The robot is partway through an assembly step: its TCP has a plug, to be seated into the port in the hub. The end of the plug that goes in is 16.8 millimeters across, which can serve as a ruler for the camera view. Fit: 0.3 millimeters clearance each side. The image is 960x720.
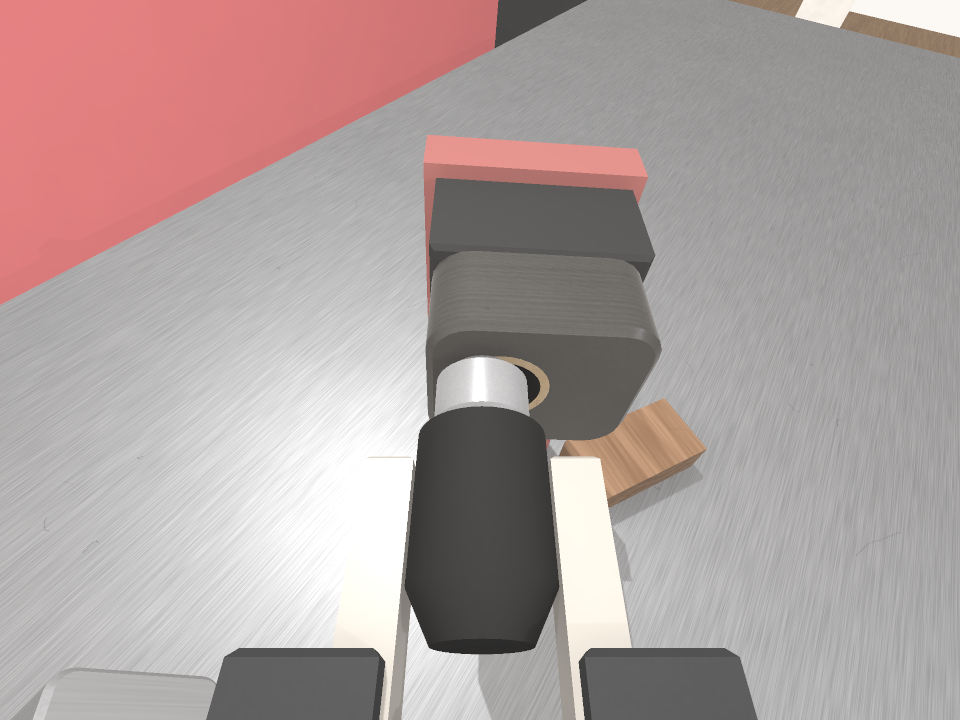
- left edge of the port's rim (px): (452, 389)
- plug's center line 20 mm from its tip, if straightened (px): (481, 473)
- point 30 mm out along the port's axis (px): (500, 544)
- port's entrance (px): (496, 389)
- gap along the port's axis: 0.1 mm
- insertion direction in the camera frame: [0.00, -0.79, 0.62]
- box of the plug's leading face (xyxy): [451, 355, 512, 391]
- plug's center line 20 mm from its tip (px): (481, 473)
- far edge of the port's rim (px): (496, 412)
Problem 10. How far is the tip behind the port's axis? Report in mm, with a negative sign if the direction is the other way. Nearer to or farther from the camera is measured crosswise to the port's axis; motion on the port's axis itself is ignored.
-5.1
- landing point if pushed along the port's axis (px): (481, 373)
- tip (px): (481, 374)
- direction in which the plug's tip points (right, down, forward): [0.00, -0.79, 0.62]
